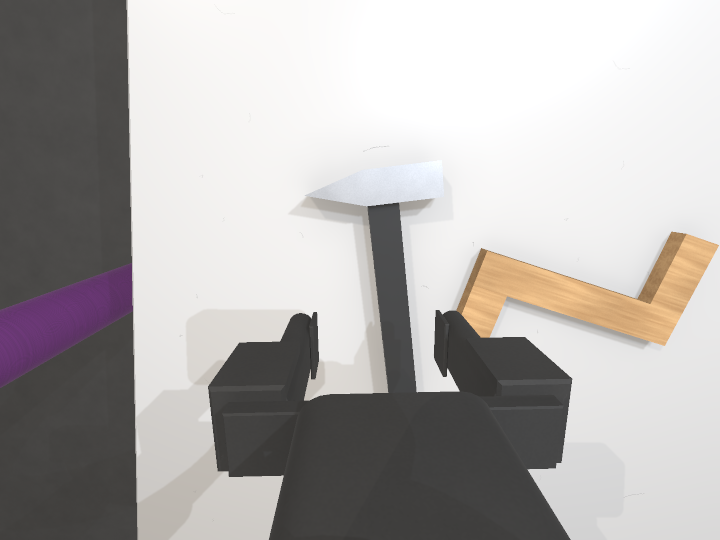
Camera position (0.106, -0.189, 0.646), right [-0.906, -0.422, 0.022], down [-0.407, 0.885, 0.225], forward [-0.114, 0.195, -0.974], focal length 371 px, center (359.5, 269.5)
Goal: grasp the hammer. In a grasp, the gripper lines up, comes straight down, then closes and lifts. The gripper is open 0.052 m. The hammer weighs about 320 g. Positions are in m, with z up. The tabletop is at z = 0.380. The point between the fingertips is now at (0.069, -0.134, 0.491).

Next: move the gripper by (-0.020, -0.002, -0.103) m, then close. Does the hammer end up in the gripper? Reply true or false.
true

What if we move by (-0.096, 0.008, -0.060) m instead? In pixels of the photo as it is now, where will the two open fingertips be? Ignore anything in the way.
(459, 367) and (540, 365)

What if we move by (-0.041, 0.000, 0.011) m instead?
(404, 383) and (524, 380)

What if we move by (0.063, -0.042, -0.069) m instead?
(257, 187) and (346, 186)

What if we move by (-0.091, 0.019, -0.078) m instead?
(438, 365) and (513, 364)

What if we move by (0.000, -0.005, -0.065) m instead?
(330, 287) and (415, 285)

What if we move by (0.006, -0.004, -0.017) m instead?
(312, 309) and (419, 307)

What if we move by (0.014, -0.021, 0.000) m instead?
(307, 282) and (427, 280)

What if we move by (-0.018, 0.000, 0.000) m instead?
(355, 351) and (469, 349)
